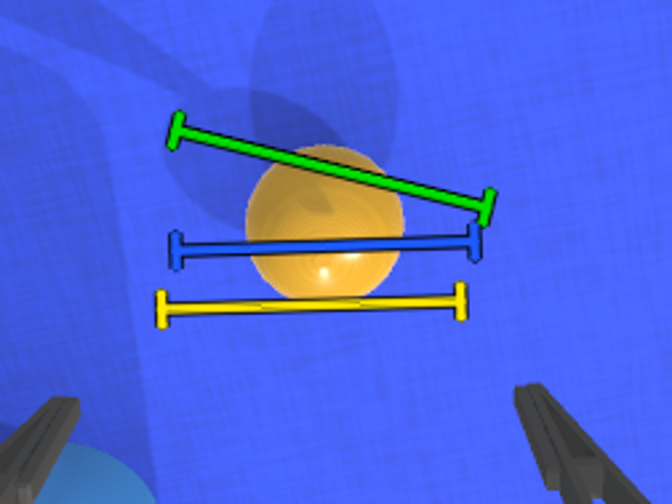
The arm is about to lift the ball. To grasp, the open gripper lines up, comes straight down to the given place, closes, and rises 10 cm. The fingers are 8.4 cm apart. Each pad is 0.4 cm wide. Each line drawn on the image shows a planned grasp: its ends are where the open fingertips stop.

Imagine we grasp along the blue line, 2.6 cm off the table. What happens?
It's held firmly, and lifts cleanly.
